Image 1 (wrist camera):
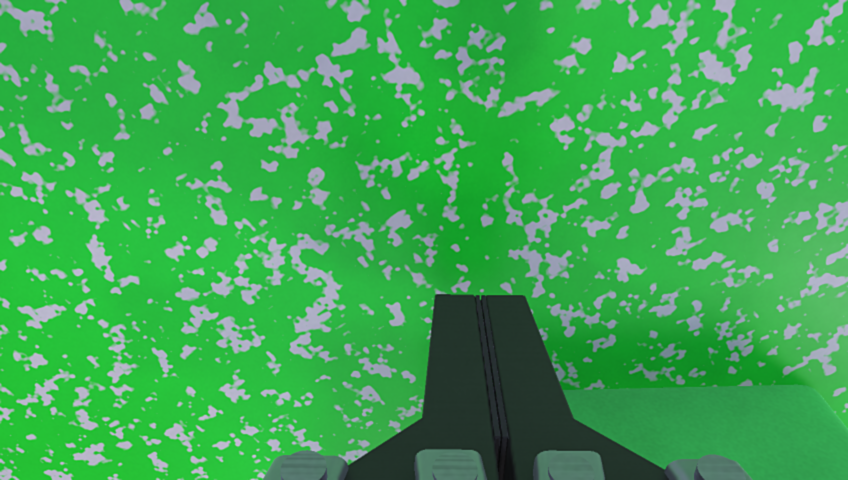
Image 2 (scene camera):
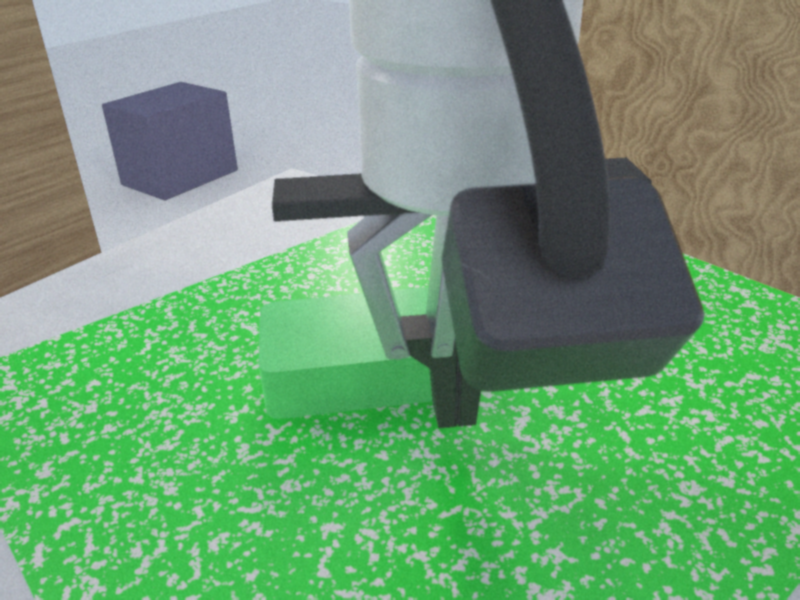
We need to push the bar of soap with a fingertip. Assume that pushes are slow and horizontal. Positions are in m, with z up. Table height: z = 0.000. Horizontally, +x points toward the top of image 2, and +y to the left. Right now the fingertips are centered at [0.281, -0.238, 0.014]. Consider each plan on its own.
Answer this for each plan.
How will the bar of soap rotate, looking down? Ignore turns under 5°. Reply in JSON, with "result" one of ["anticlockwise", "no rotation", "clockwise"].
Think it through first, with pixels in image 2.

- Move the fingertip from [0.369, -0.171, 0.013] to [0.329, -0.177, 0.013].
Center of mass: [357, 348]
Path: [301, 293] to [304, 342]
Looking along the push, its line passes 0.022 m right of the center of mass.
Pushing on the right turns it counterclockwise.
Answer: {"result": "anticlockwise"}

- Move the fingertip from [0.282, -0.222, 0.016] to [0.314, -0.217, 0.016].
Center of mass: [357, 348]
Path: [409, 408] to [395, 355]
Looking along the push, its line passes 0.015 m right of the center of mass.
Pushing on the right turns it counterclockwise.
Answer: {"result": "anticlockwise"}

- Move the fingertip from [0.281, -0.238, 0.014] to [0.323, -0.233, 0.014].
Center of mass: [357, 348]
Path: [454, 413] to [436, 346]
Looking along the push, its line passes 0.033 m right of the center of mass.
Pushing on the right turns it counterclockwise.
Answer: {"result": "anticlockwise"}

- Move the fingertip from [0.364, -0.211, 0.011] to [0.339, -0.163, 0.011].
Center of mass: [357, 348]
Path: [385, 301] to [273, 333]
Looking along the push, its line passes 0.028 m right of the center of mass.
Pushing on the right turns it counterclockwise.
Answer: {"result": "anticlockwise"}

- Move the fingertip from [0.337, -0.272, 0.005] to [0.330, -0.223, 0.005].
Center of mass: [357, 348]
Path: [523, 342] to [411, 355]
The line of the push goes through the center of mass.
That leaves almost no lever to turn it.
Answer: {"result": "no rotation"}

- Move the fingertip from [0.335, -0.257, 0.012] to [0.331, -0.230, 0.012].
Center of mass: [357, 348]
Path: [490, 333] to [428, 340]
The line of the push goes through the center of mass.
That leaves almost no lever to turn it.
Answer: {"result": "no rotation"}

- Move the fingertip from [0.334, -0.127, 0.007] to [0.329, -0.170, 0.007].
Center of mass: [357, 348]
Path: [192, 350] to [289, 355]
The line of the push goes through the center of mass.
That leaves almost no lever to turn it.
Answer: {"result": "no rotation"}

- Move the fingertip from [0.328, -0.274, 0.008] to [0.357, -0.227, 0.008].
Center of mass: [357, 348]
Path: [531, 349] to [419, 313]
Looking along the push, its line passes 0.041 m right of the center of mass.
Pushing on the right turns it counterclockwise.
Answer: {"result": "anticlockwise"}
